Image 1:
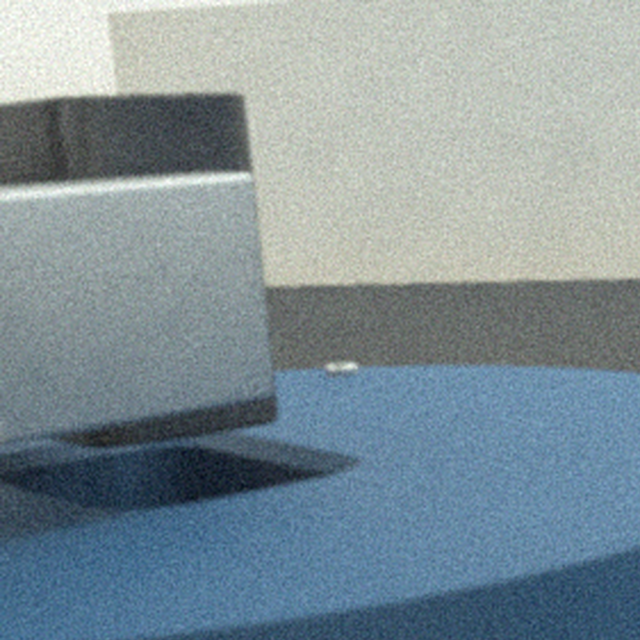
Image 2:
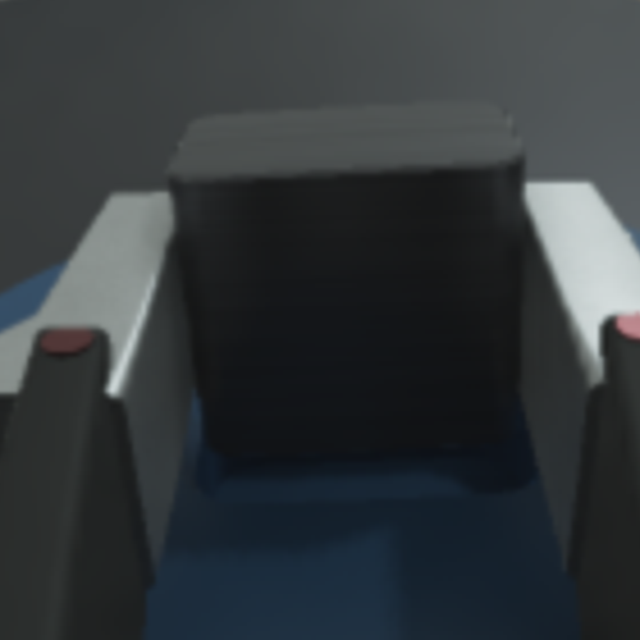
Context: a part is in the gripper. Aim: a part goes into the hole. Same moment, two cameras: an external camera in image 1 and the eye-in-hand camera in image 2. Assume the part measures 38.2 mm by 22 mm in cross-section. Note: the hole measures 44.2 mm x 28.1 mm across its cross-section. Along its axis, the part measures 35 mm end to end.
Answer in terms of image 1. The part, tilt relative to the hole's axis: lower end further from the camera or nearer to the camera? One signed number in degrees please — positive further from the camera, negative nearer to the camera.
-1
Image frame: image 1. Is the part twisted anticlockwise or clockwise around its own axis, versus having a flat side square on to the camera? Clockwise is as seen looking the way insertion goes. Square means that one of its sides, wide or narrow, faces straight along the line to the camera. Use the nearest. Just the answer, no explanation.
anticlockwise
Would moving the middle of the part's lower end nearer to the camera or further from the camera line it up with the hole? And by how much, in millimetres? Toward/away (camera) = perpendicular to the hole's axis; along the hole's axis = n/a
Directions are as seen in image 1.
0.8 mm further
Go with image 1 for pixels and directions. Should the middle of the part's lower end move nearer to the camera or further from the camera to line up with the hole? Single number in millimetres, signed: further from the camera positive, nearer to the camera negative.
0.8
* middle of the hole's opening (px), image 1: (157, 463)
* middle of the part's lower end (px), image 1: (122, 422)
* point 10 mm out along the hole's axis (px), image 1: (146, 378)
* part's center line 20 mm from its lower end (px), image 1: (99, 244)
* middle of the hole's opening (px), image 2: (365, 423)
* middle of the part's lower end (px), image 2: (360, 403)
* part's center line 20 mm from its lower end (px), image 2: (352, 259)
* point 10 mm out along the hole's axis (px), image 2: (363, 358)
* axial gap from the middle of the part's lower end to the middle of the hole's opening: 5.4 mm
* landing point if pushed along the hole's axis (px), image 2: (361, 438)
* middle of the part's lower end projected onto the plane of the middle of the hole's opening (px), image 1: (128, 468)
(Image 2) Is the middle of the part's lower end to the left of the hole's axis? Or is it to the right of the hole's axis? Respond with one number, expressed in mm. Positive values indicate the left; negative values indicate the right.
0.6
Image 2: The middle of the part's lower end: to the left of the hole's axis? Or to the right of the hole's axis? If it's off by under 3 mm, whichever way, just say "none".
none
